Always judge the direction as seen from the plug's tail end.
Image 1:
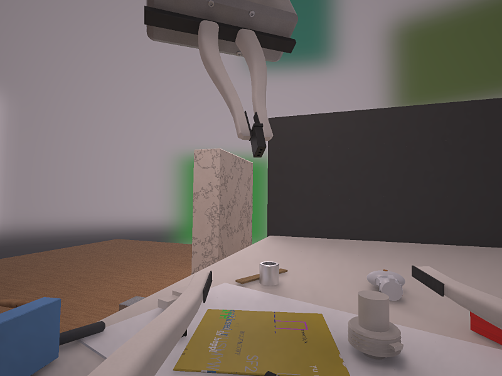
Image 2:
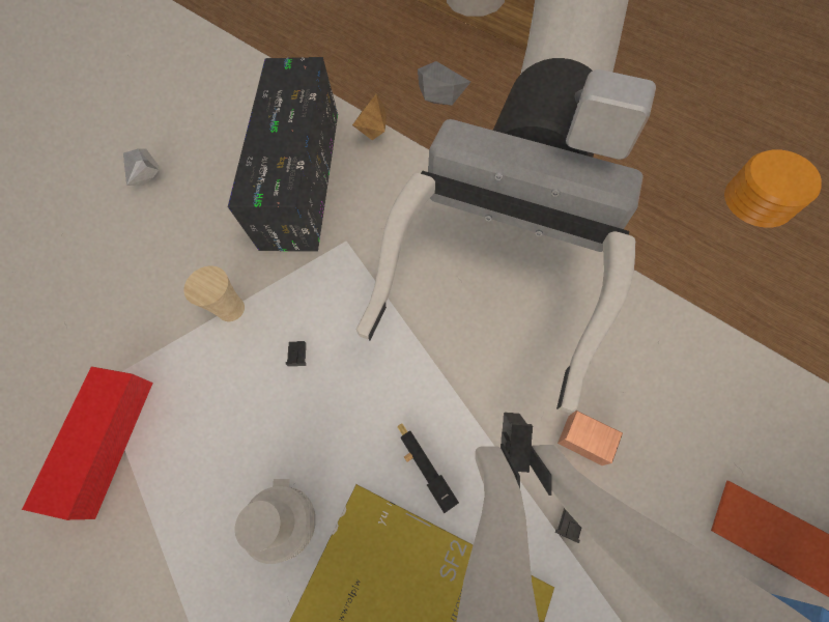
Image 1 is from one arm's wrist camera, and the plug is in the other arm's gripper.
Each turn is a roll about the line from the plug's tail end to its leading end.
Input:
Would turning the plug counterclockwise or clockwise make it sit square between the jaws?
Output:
counterclockwise

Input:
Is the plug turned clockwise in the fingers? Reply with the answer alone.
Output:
yes
